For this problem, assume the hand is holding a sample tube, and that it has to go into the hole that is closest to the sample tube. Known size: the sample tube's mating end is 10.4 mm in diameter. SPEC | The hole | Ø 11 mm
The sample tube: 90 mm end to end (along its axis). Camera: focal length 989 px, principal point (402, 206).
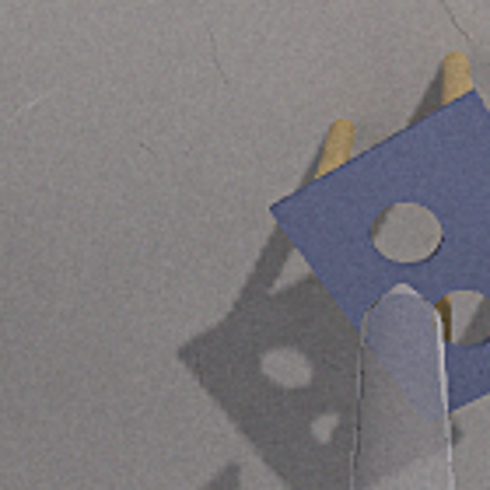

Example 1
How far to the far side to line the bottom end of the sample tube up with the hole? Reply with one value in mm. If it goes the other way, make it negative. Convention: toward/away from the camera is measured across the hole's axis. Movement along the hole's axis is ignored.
-1
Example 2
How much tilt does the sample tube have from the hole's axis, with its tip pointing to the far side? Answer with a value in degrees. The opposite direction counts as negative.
-1
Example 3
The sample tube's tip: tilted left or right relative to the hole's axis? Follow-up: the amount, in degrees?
left, 2 degrees
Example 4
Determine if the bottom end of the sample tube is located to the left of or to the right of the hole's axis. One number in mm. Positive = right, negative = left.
0
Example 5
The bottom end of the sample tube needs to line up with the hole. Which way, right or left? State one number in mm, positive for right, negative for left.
0
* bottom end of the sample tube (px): (401, 291)
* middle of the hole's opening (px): (406, 235)
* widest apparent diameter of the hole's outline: 73 px
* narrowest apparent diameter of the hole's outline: 65 px
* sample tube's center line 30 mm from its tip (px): (401, 431)
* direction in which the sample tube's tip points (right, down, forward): [0.00, -0.43, 0.90]
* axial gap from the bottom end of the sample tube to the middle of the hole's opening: 16 mm
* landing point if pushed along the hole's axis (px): (405, 239)
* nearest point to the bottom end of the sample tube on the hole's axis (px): (402, 287)
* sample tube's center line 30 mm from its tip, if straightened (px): (393, 426)
